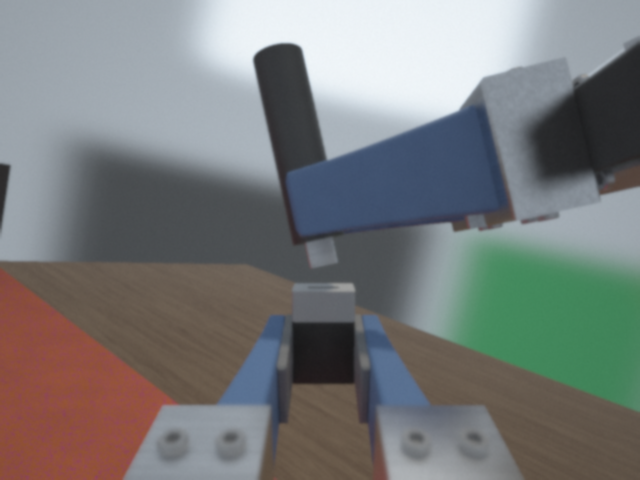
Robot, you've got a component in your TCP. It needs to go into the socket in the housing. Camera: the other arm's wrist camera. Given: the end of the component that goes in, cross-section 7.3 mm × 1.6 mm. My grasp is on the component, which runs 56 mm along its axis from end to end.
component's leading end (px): (324,265)
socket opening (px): (323,287)
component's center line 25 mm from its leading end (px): (303,171)
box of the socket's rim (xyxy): [307, 286, 339, 288]
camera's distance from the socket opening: 10.7 cm
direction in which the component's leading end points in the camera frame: [0.22, 0.98, -0.03]
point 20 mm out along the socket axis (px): (323,209)
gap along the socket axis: 5.7 mm
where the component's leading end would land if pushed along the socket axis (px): (324,287)
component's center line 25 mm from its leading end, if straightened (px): (324,167)

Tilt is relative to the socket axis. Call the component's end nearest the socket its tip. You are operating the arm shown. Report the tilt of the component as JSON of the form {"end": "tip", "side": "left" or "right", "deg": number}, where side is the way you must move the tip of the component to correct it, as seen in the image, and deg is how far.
{"end": "tip", "side": "left", "deg": 12}

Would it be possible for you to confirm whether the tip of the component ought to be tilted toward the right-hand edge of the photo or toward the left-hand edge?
It ought to be tilted toward the left-hand edge.

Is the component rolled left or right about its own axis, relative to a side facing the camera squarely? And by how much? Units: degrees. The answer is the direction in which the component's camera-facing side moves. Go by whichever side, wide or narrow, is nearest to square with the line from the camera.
4° left

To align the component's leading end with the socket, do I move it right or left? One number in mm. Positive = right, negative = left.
-0.1

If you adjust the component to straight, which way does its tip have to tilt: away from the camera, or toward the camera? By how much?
Away from the camera, 8 degrees

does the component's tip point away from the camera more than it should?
no
